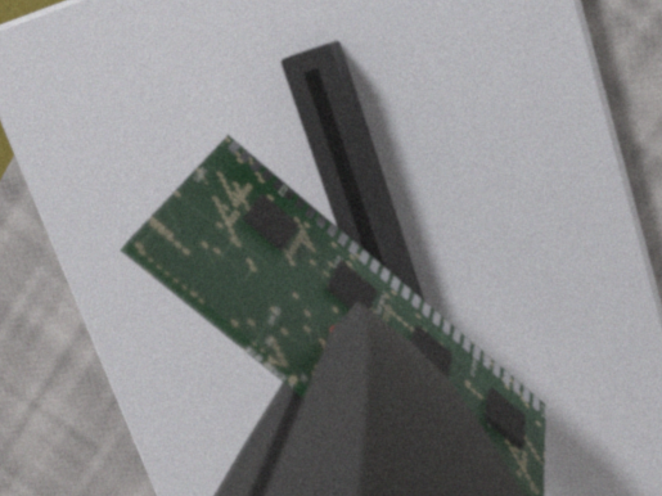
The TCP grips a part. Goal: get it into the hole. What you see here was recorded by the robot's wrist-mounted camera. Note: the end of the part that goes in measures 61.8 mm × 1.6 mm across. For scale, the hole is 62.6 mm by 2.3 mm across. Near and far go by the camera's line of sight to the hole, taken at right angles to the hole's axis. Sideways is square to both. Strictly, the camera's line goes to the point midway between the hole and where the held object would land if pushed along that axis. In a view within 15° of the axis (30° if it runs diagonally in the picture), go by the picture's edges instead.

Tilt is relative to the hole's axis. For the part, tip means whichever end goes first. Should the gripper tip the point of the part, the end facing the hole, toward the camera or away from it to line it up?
Away from it
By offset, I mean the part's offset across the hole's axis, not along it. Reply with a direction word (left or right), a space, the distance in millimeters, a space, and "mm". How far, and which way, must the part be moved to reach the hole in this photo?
left 2.2 mm
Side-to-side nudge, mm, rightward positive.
-2.2 mm
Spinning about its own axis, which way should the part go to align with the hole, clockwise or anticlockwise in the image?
It should go clockwise.
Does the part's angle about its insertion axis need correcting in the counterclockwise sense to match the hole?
No.
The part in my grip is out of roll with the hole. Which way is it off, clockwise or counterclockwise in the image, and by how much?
Counterclockwise, by 30°.
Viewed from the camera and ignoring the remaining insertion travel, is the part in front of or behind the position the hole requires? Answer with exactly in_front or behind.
in_front
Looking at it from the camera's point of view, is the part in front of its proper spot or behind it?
front
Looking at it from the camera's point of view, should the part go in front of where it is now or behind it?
behind
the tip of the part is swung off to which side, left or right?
left
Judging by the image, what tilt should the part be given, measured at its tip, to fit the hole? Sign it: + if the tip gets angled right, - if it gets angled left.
4°
